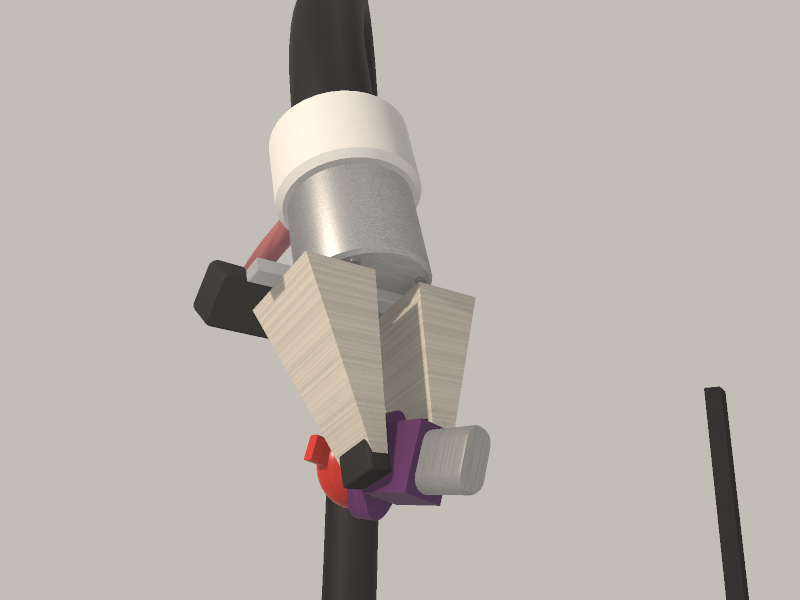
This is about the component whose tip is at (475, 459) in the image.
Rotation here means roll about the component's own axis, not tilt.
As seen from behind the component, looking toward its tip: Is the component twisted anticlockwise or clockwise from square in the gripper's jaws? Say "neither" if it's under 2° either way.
Anticlockwise
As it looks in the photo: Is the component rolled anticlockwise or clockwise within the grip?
Clockwise
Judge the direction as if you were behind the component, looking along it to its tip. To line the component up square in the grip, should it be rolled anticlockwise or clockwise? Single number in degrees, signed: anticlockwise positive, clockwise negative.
-13
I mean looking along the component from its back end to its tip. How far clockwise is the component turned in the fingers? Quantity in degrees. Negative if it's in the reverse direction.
-13
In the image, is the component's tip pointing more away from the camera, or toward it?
Toward
